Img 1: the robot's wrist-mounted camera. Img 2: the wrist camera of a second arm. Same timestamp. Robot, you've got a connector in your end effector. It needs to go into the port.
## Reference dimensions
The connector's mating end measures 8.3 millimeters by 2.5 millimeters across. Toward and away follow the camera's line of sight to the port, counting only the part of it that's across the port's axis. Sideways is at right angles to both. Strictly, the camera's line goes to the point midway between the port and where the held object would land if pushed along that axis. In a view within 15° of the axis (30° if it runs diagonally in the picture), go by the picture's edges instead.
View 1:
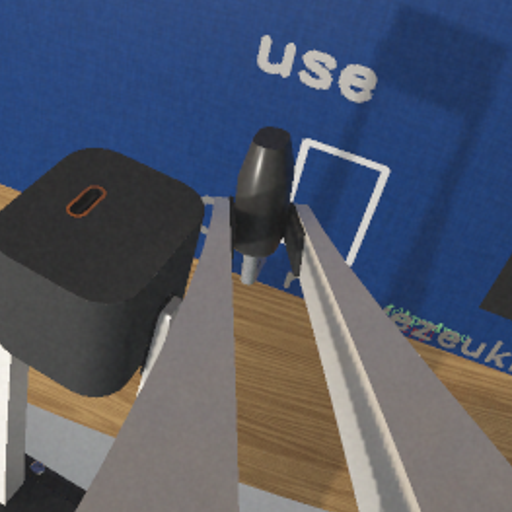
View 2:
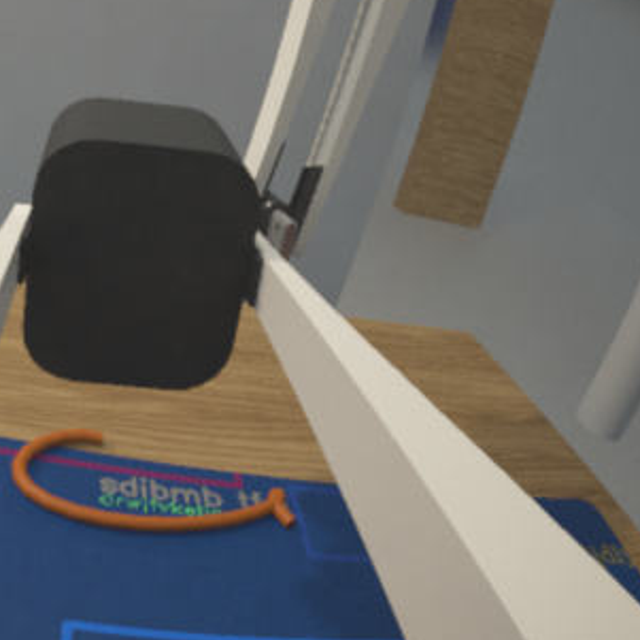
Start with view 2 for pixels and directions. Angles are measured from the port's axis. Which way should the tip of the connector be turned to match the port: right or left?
Left
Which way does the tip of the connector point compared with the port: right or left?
Right
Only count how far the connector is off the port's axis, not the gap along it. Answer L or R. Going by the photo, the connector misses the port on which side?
R
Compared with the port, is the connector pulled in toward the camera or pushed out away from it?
Pushed out
